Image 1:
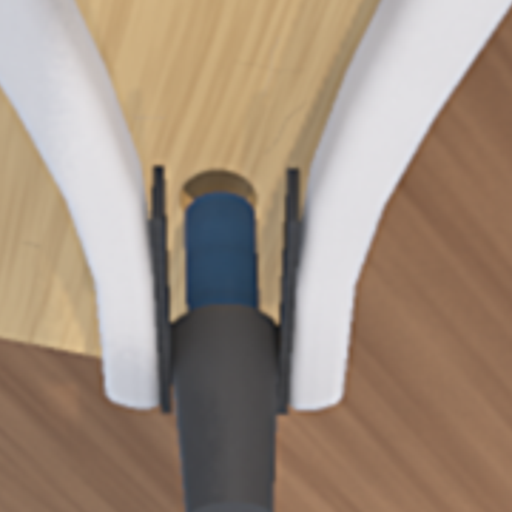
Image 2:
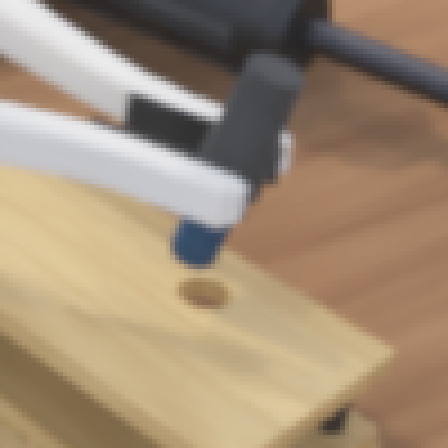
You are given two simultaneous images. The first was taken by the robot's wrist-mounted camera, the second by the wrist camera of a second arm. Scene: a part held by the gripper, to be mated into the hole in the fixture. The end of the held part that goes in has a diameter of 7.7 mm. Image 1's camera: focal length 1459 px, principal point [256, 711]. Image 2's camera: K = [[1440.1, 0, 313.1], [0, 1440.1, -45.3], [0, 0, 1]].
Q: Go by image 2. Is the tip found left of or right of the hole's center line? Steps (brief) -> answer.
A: Tip at [191, 254], hole at [204, 292]
Gap along the axis ≈ 5.5 mm
Pushed straight in, it lands at [186, 284]
Its miss has a component of 20.2 px left
Scale that way ≈ 6.4 px/mm
Offset = 20.2 / 6.4 = 3.2 mm
Answer: Left
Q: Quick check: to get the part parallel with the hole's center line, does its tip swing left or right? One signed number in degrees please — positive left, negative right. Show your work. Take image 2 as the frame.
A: Tip at [191, 254]
30 mm back along its center line: [264, 97]
If it were straight, that would be at [224, 81]
The difference has a component of 42.7 px right
At about 6.74 px/mm, that's 42.7 / 6.74 = 6.3 mm
Its tail end leans asin(6.3 / 30) = 12° that way, so its tip points left
Answer: -12
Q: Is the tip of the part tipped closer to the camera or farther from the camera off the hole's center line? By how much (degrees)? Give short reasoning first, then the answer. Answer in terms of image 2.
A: If it were straight, the part would be seen about 58° from end-on
It's seen about 57° from end-on
Its tail end leans 58 - 57 = 1° closer to the camera, so its tip points farther from the camera
Answer: 1 deg farther
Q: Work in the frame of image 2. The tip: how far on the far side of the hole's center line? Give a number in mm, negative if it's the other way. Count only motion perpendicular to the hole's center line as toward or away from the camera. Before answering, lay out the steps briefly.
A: Image 2: tip at [191, 254], hole at [204, 292]
Image 1: tip at [219, 213], hole at [218, 200]
Let g be the gap along the axis, d the offset away from image 2's camera, and s the offset to the right in image 2
s ≈ -3.2 mm
In image 2 it looks 5.3 mm out along the axis: 0.84 g + 0.55 d = 5.3
In image 1 it looks 0.2 mm across the axis (right is positive): 0.94 d + 0.34 s = 0.2
Solving: g = 5.4 mm, d = 1.4 mm
Answer: +1.4
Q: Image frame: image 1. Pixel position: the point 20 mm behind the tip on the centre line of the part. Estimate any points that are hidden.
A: [225, 384]
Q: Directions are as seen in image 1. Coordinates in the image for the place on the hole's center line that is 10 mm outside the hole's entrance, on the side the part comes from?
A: [217, 268]
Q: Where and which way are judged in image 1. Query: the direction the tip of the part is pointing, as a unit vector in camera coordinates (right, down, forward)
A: [-0.04, -0.96, 0.26]
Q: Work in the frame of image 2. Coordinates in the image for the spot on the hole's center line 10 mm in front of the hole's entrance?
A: [215, 237]
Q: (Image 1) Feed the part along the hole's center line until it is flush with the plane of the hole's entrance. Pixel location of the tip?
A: [220, 175]
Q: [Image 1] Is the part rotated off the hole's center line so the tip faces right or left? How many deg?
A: 2 deg left
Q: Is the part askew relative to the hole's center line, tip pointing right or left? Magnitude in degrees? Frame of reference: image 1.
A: 2 deg left
